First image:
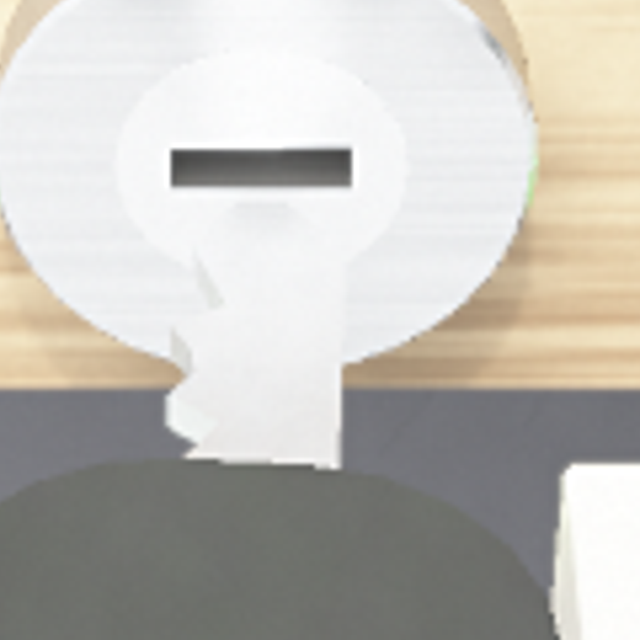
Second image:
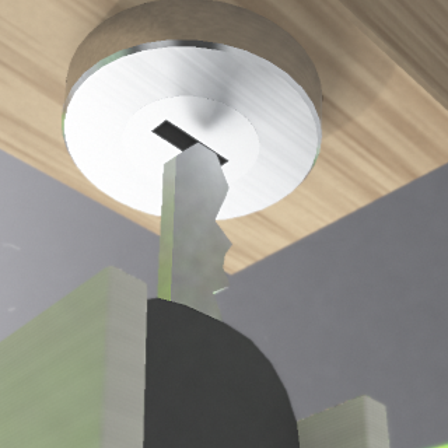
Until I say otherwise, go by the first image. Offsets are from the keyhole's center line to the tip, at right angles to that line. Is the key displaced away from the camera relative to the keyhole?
Yes

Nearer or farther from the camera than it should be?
farther

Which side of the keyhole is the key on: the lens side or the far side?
the far side

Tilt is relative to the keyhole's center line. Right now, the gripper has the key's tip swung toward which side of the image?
Right

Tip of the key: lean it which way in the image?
Left

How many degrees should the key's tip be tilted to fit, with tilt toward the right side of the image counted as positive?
-3°
